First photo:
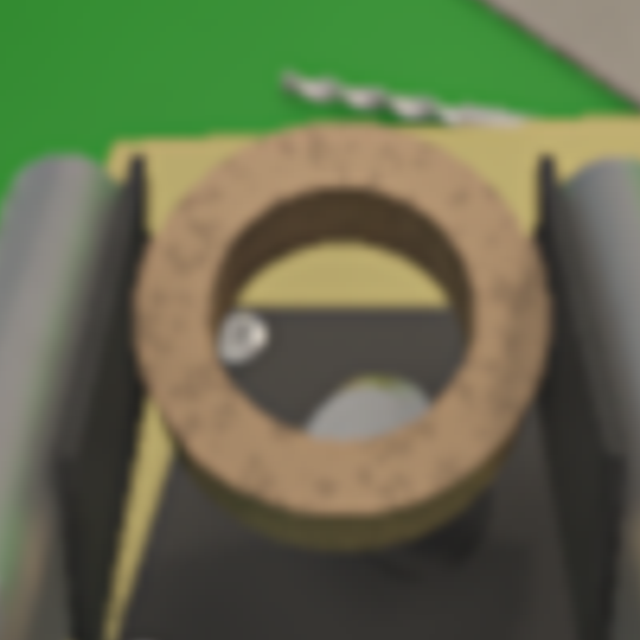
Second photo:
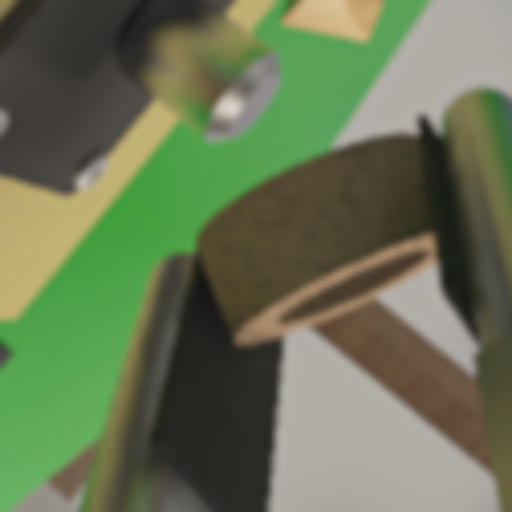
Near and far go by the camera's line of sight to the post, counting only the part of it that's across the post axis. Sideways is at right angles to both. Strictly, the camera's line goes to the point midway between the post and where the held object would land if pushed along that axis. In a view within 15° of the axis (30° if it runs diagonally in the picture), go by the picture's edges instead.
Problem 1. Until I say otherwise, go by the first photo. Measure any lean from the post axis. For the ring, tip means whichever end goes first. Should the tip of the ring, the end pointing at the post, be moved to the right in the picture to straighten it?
Yes
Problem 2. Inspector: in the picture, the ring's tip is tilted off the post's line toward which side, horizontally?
Left
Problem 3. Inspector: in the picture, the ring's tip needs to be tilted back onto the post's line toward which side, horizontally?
Right
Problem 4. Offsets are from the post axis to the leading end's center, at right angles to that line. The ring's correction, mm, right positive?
-3.7 mm
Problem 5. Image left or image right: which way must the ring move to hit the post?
Image left
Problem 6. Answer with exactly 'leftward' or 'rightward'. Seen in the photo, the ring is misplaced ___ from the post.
rightward
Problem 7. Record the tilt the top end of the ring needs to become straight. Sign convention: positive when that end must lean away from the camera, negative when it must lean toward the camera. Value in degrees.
25°
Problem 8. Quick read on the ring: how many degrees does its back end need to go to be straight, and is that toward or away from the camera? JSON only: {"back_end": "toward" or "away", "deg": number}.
{"back_end": "away", "deg": 25}
